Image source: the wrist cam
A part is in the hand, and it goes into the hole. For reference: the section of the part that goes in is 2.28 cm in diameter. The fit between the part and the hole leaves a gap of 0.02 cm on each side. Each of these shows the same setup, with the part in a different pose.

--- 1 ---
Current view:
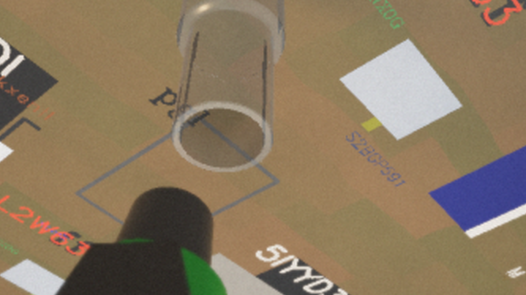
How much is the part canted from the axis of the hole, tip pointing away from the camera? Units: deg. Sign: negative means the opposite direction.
16
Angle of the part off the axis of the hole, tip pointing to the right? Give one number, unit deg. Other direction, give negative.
3
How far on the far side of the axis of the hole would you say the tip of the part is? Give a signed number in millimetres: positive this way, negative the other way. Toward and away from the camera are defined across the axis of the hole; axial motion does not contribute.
-0.9
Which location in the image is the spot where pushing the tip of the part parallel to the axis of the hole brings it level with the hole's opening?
[183, 132]
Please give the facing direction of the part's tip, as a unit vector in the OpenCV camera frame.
[0.09, -0.49, 0.87]

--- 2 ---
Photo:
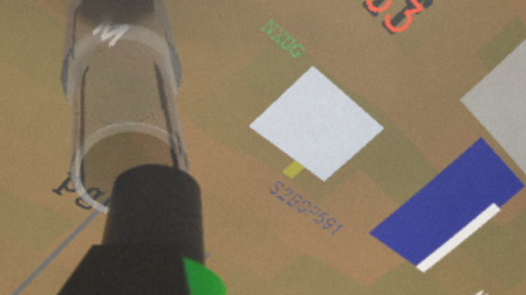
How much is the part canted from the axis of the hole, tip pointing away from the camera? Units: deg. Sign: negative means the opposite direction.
-11
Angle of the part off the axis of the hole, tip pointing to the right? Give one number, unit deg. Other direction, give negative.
9
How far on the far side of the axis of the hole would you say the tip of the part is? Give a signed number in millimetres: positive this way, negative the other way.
3.2
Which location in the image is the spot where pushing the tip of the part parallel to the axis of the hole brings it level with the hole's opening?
[155, 180]
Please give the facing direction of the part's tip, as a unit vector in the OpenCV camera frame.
[0.00, -0.72, 0.69]
